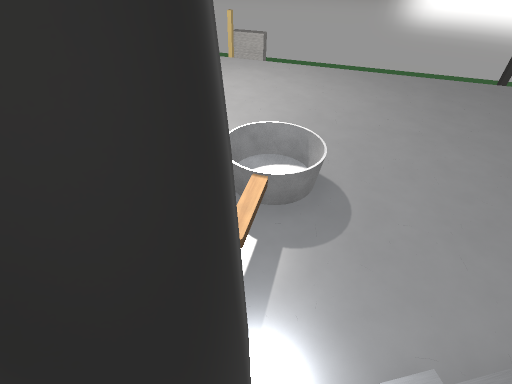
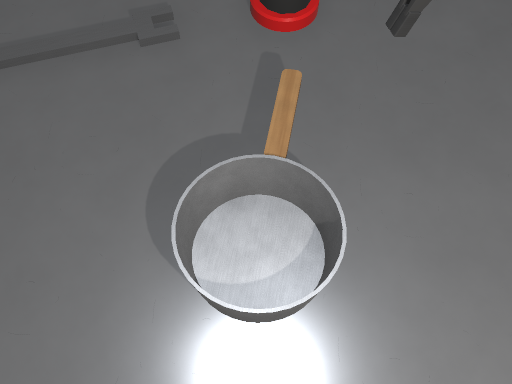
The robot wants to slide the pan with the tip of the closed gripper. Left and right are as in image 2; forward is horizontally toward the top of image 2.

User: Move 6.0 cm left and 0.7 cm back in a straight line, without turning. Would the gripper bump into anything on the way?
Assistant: No.
